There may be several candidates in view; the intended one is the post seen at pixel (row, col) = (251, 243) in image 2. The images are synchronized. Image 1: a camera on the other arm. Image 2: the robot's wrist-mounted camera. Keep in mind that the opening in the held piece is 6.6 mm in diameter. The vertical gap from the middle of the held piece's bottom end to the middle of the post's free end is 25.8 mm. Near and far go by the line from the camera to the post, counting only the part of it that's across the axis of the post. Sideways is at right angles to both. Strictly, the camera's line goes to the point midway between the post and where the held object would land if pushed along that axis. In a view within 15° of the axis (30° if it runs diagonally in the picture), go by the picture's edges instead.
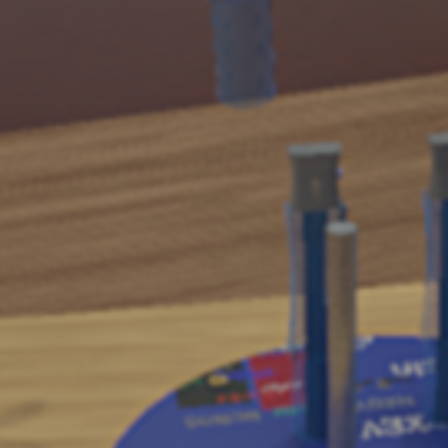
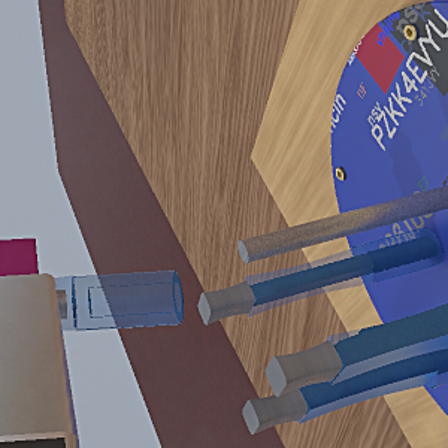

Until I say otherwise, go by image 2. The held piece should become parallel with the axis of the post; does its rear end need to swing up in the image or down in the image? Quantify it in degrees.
11 degrees down
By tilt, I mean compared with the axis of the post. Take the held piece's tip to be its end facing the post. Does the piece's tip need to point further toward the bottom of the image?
No
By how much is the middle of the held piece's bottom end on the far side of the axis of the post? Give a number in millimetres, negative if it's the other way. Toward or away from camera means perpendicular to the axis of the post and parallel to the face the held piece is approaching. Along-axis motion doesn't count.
-21
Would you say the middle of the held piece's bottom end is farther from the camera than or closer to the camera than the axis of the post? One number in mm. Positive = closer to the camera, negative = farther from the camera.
21
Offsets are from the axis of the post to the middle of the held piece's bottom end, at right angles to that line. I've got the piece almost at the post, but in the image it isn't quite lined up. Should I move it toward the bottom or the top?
top
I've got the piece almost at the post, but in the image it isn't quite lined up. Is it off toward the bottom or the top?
bottom
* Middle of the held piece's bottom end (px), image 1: (246, 96)
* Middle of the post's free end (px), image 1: (341, 227)
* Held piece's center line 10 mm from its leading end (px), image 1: (244, 53)
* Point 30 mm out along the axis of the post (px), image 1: (340, 89)
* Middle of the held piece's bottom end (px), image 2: (177, 296)
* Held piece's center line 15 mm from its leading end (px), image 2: (113, 301)
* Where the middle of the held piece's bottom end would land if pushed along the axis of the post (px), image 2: (280, 268)
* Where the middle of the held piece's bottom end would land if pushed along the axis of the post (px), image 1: (250, 210)
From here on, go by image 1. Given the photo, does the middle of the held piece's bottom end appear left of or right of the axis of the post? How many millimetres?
19 mm left
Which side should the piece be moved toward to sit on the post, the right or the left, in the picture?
right
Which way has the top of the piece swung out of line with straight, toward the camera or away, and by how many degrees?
Toward the camera, 11°
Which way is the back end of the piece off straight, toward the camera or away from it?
Toward the camera, by 11°.
